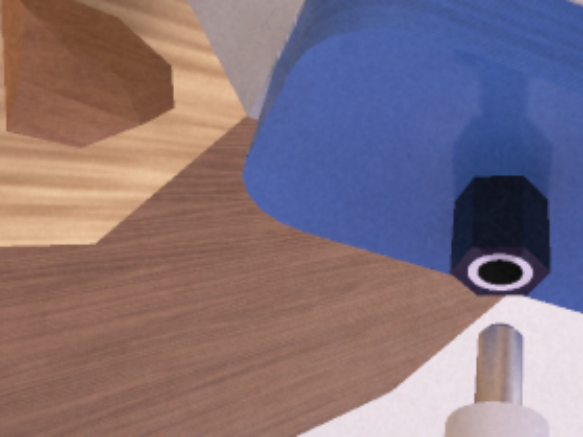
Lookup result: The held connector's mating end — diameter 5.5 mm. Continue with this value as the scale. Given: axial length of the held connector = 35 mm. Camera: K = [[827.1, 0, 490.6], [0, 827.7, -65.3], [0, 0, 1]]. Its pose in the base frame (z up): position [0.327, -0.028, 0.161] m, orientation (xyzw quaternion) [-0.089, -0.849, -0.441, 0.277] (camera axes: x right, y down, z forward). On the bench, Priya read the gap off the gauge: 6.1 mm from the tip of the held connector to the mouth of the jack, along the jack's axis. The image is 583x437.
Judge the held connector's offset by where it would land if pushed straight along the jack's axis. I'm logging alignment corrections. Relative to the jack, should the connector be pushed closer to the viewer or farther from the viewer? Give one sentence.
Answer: It should be pushed closer to the viewer.
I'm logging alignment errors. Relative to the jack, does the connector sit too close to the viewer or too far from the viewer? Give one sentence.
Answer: It sits too far from the viewer.
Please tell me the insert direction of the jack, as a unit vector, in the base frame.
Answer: [-0.57, 0.28, -0.77]
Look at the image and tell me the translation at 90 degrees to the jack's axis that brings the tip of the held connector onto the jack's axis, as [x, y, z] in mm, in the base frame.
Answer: [-0.1, -2.7, -0.9]
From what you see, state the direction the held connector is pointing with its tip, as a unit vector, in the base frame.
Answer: [-0.58, 0.31, -0.75]
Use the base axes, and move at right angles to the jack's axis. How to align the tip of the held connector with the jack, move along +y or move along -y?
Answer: -y
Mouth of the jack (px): (500, 272)
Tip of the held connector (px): (500, 331)
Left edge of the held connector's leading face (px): (485, 331)
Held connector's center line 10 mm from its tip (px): (497, 418)
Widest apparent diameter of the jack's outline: 46 px
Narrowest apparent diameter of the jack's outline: 25 px
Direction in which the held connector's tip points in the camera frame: [0.04, -0.57, 0.82]
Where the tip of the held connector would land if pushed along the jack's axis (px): (501, 284)
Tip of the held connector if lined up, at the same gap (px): (499, 319)
